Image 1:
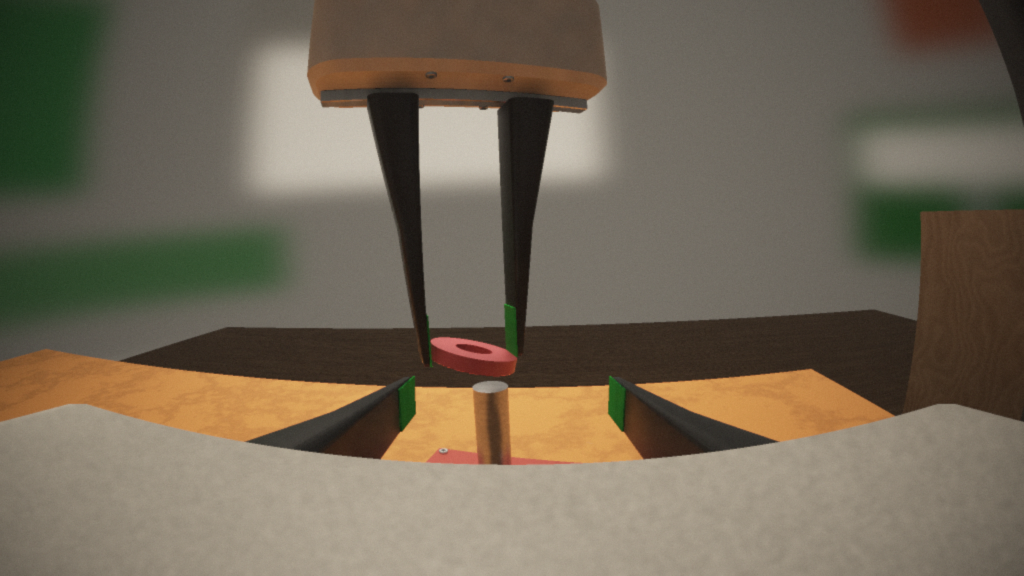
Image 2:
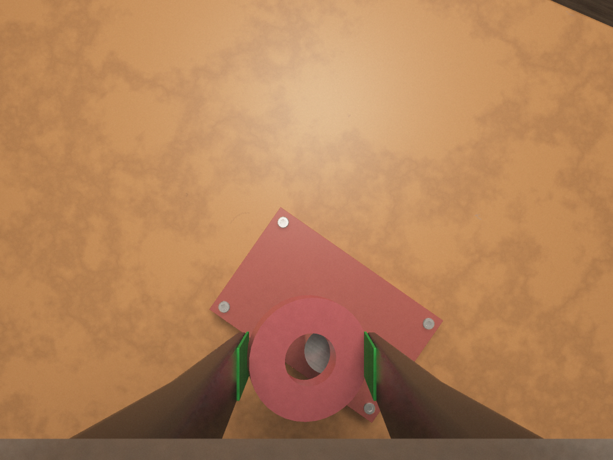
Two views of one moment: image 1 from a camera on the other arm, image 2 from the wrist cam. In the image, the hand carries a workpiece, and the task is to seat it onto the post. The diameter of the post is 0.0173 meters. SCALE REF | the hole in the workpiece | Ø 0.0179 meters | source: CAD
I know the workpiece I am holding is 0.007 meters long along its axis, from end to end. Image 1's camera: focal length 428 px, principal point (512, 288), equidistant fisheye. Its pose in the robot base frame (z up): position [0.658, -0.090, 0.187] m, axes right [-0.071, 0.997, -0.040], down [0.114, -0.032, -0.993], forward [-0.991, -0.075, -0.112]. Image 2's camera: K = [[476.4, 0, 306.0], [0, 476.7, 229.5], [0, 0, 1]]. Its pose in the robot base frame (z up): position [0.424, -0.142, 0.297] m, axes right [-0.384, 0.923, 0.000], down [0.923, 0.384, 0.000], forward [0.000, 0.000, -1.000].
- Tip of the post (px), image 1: (490, 386)
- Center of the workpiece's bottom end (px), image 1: (471, 362)
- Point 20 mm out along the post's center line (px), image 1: (488, 346)
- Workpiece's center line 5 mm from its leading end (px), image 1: (473, 352)
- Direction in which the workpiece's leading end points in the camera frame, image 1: [-0.20, 0.98, 0.04]
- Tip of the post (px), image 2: (327, 351)
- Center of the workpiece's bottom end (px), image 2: (305, 354)
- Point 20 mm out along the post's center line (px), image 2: (329, 366)
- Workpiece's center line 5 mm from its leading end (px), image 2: (309, 358)
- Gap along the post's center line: 1.26 cm
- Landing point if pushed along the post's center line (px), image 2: (305, 345)
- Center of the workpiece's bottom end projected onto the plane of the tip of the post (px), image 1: (473, 387)
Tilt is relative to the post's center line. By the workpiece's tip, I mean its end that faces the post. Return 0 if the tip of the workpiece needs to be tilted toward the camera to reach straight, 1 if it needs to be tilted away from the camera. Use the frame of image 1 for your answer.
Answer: 1
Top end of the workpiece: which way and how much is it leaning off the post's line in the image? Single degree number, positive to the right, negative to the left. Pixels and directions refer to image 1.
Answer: 14°
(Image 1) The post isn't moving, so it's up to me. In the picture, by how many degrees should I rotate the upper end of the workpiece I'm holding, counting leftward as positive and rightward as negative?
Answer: 14°
